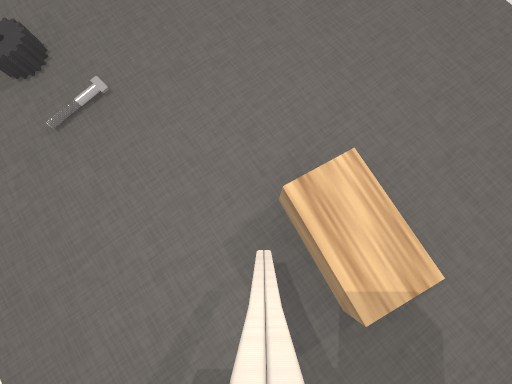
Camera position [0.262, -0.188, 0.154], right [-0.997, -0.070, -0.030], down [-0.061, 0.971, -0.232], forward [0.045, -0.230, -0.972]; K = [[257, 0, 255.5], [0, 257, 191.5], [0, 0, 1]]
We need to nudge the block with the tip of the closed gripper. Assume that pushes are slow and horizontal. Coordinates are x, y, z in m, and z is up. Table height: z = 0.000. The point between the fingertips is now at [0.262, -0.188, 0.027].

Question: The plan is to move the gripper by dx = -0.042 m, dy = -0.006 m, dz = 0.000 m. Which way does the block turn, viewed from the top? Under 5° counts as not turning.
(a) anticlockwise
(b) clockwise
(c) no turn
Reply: a
